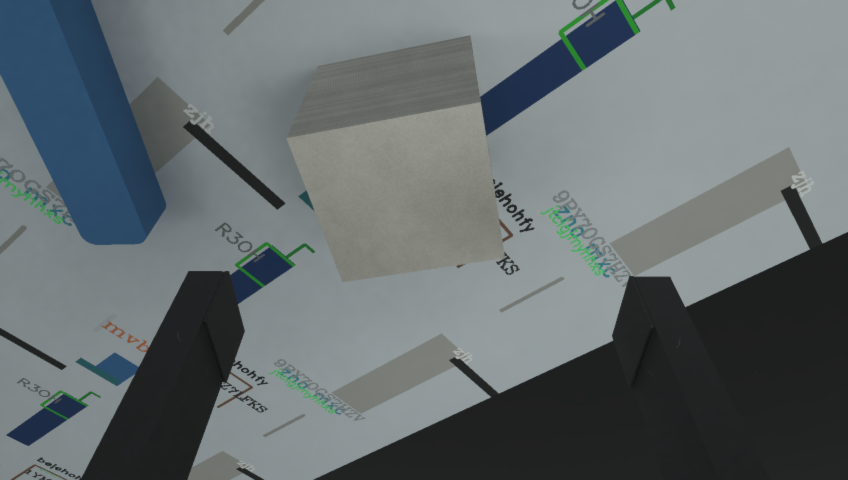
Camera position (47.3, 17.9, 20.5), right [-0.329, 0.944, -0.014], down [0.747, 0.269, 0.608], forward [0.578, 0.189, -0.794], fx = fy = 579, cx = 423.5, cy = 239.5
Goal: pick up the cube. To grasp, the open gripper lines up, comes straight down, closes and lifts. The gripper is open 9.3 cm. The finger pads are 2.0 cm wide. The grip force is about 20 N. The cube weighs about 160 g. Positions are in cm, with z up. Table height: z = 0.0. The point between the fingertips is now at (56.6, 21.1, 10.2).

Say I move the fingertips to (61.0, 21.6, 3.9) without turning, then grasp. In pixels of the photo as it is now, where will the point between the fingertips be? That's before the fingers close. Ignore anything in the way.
(402, 271)

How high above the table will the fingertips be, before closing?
3.9 cm

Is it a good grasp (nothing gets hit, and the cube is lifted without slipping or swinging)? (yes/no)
no
